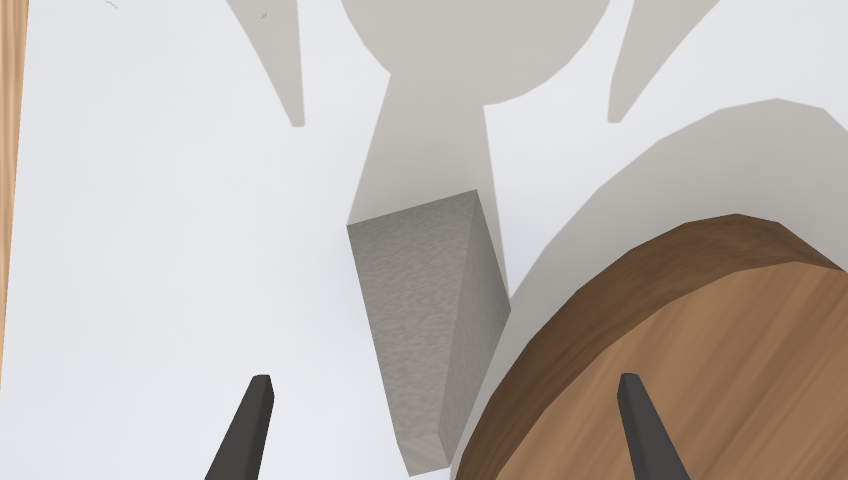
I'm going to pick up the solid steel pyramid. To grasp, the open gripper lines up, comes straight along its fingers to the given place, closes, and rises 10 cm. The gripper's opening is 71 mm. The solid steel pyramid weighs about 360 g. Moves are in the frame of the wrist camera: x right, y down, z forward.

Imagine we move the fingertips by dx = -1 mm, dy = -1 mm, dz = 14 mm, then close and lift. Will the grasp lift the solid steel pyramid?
Yes.
